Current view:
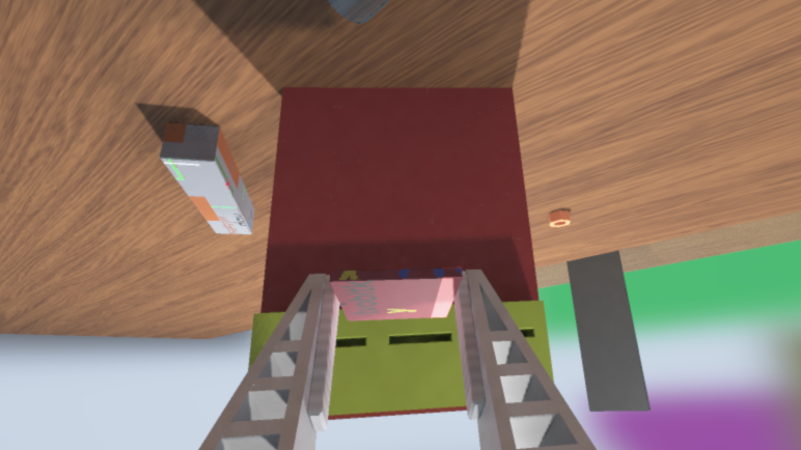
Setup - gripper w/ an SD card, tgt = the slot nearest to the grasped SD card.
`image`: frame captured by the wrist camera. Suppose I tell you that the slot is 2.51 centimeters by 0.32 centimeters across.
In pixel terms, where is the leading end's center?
(397, 314)
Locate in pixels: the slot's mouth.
(420, 338)
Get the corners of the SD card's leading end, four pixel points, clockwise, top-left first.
(348, 312), (445, 308), (446, 317), (348, 321)
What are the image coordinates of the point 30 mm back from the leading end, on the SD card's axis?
(397, 277)
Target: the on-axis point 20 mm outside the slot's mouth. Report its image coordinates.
(420, 333)
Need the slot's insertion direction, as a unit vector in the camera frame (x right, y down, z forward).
[-0.08, 0.36, 0.93]
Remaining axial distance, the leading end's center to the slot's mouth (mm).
Can't tell exactly when looking along the axis: about 60 to 79 mm. A look from the side would help.
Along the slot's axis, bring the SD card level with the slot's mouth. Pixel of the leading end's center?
(405, 339)
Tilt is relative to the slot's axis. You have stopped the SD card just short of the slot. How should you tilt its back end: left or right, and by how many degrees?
Left, 2°
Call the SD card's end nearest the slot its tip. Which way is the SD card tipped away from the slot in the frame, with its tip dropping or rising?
dropping
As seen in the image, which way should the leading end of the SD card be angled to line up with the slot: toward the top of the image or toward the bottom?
top
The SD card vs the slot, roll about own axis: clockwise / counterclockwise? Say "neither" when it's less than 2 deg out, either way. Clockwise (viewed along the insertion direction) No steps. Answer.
neither
